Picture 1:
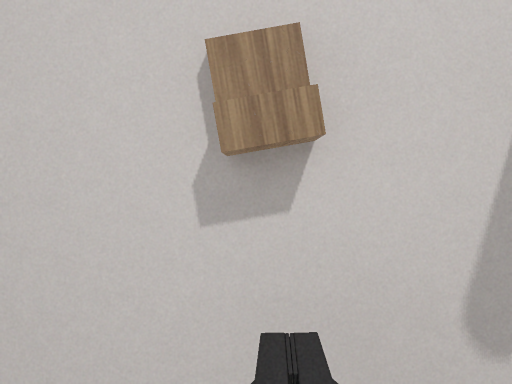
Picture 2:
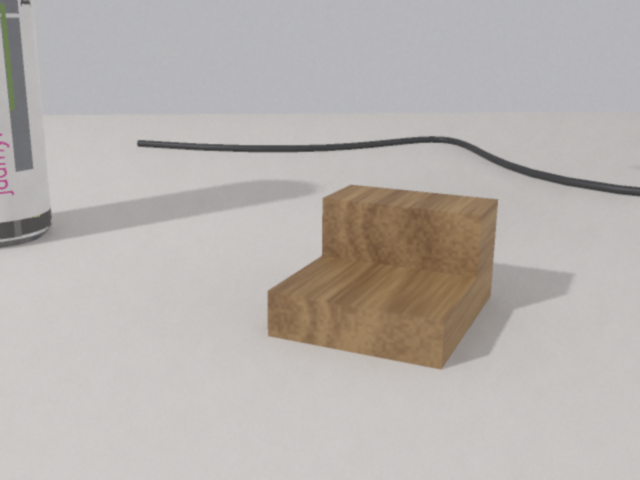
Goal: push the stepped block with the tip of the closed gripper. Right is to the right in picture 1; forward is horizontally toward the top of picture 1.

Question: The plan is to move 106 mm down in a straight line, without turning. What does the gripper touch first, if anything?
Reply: Nothing
